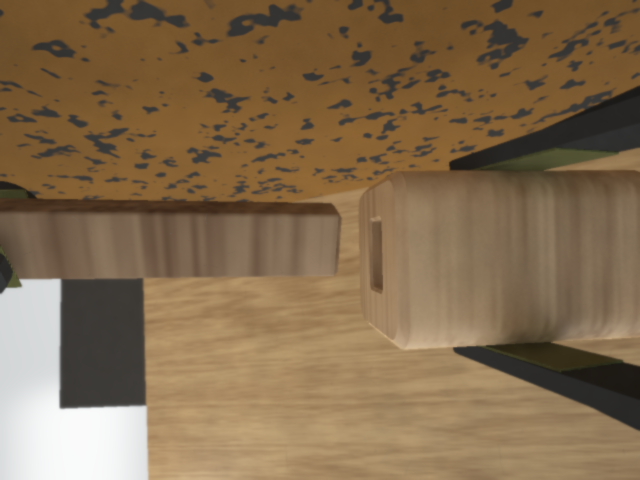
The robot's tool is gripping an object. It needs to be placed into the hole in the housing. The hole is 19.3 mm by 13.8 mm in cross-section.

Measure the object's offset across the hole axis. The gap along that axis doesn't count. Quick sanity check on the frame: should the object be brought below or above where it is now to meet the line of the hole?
Below

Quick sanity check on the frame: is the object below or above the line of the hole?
Above

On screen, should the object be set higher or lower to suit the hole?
lower

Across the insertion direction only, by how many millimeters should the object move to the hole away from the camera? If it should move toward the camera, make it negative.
-7.5 mm

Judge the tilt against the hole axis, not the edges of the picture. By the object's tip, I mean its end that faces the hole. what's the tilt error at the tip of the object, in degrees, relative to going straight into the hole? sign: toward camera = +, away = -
-2°

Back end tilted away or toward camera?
toward
